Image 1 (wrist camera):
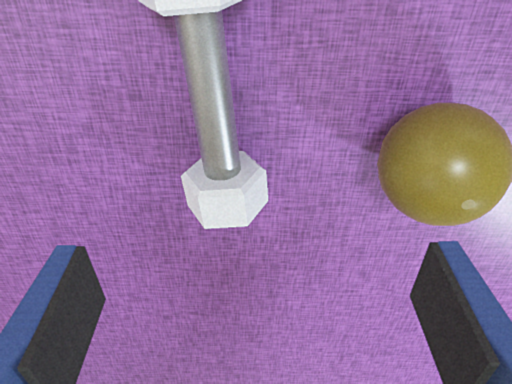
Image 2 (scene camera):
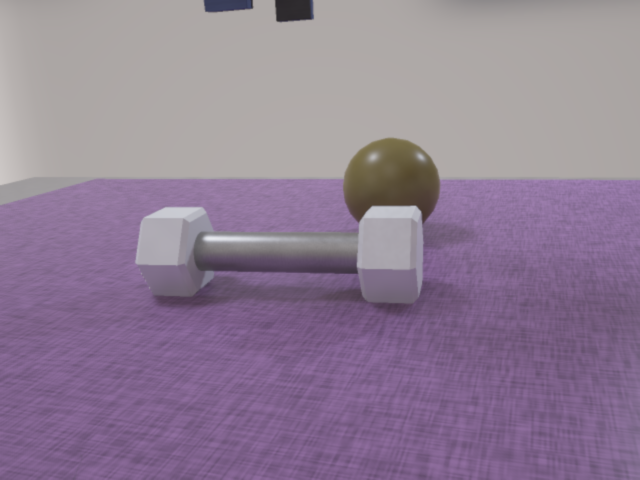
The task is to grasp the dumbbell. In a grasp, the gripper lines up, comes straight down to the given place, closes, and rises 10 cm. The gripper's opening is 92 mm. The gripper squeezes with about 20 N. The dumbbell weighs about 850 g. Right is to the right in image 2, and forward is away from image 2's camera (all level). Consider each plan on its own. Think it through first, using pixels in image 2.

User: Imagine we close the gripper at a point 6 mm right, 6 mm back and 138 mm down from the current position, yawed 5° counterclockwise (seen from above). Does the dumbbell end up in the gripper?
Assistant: Open fingertips: (271, 271) and (309, 229)
Their height above the table: 20 mm
Way in: clear.
The fingers overlap it by 16 mm from their tips.
Width at the pads: 23 mm
Once gripped, the pads press on it head-on.
Weight: about 850 g
Center of mass: (280, 252), 1 mm horizontally from the middle of where it's gripped
The pads can hold that.
Answer: Yes

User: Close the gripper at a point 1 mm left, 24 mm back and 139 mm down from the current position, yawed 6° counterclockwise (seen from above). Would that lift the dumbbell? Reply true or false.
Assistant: Open fingertips: (257, 286) and (296, 239)
Their height above the table: 19 mm
Way in: clear.
The fingers overlap it by 18 mm from their tips.
Width at the pads: 24 mm
Once gripped, the pads press on it head-on.
Weight: about 850 g
Center of mass: (280, 252), 2 mm horizontally from the middle of where it's gripped
The pads can hold that.
Answer: true

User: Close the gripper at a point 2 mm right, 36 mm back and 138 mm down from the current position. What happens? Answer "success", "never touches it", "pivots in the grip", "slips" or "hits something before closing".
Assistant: Open fingertips: (251, 291) and (308, 242)
Their height above the table: 20 mm
Way in: clear.
The fingers overlap it by 16 mm from their tips.
Width at the pads: 24 mm
Once gripped, the pads press on it head-on.
Weight: about 850 g
Center of mass: (280, 252), 4 mm horizontally from the middle of where it's gripped
The pads can hold that.
Answer: success

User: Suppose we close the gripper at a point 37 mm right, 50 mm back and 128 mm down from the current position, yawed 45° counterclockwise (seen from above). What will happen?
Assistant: Open fingertips: (307, 233) and (391, 271)
Their height above the table: 30 mm
Way in: clear.
The fingers overlap it by 18 mm from their tips.
They meet a corner or a slope.
That's too steep for friction to hold.
Answer: It slips out of the fingers as they lift.

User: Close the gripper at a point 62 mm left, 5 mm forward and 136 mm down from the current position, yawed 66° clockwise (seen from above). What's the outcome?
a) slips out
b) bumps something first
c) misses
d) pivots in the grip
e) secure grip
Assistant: Open fingertips: (113, 254) and (258, 241)
Their height above the table: 21 mm
Way in: clear.
The fingers overlap it by 27 mm from their tips.
Width at the pads: 37 mm
Once gripped, the pads press on it about 10° from head-on.
Weight: about 850 g
Center of mass: (280, 252), 69 mm horizontally from the middle of where it's gripped
That's more twist than the pads can resist.
Answer: d

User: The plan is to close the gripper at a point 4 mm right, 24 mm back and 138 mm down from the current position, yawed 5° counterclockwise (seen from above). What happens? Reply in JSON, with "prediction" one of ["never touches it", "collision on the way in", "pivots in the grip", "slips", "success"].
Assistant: Open fingertips: (265, 283) and (306, 237)
Their height above the table: 20 mm
Way in: clear.
The fingers overlap it by 17 mm from their tips.
Width at the pads: 23 mm
Once gripped, the pads press on it head-on.
Weight: about 850 g
Center of mass: (280, 252), 3 mm horizontally from the middle of where it's gripped
The pads can hold that.
Answer: {"prediction": "success"}
